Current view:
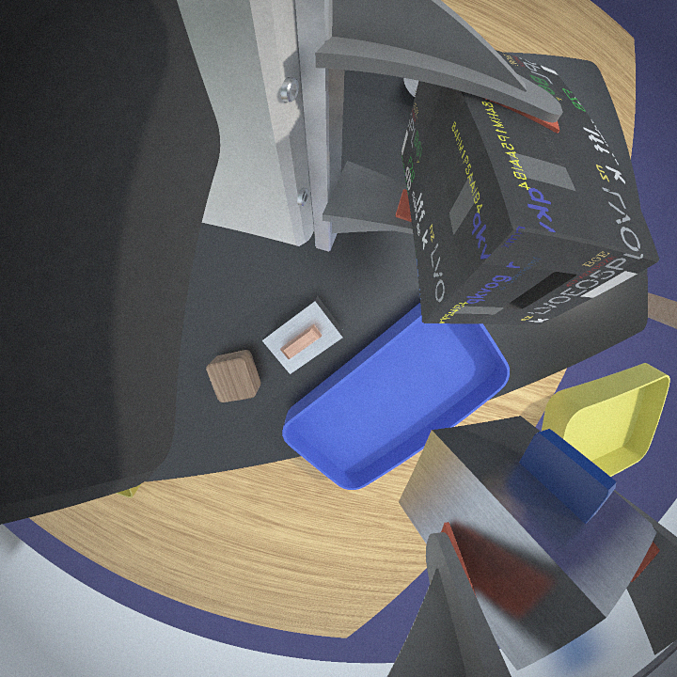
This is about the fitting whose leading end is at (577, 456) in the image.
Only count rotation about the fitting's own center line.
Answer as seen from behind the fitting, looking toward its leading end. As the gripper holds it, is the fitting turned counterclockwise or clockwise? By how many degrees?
Clockwise, 20°
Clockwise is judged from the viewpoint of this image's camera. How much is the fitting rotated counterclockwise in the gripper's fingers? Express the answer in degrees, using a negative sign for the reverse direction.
20
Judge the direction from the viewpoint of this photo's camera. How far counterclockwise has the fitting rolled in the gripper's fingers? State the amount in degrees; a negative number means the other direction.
20
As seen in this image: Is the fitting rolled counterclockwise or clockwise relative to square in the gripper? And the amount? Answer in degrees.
Counterclockwise, 20°
